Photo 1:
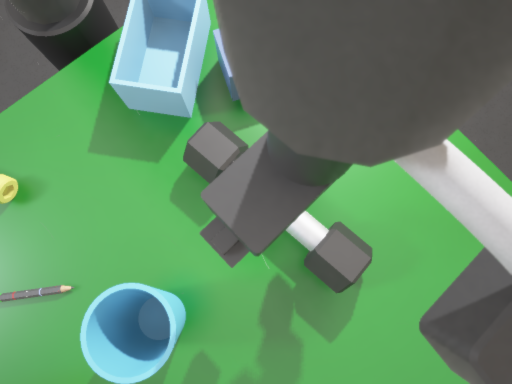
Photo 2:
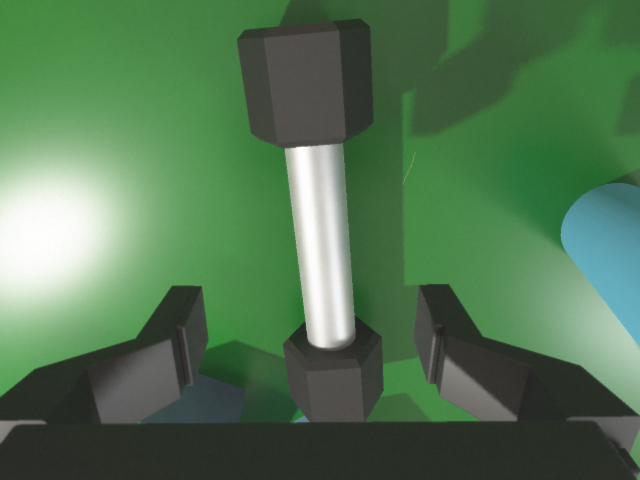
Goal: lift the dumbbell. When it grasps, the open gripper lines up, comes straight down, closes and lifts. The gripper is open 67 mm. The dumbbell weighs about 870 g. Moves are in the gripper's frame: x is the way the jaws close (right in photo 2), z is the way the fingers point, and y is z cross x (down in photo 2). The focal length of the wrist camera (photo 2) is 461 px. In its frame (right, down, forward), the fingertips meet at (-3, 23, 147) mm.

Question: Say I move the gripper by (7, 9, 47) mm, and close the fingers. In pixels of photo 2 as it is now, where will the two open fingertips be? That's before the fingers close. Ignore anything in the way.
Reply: (250, 267) and (409, 266)

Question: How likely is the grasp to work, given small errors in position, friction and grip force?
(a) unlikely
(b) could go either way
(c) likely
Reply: a

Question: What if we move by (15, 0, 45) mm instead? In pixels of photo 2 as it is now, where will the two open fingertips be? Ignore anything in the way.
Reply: (267, 250) and (431, 249)

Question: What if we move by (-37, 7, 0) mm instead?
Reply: (95, 333) and (301, 331)

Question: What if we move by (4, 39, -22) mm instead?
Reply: (217, 458) and (432, 456)

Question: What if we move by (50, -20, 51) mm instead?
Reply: (354, 198) and (520, 197)
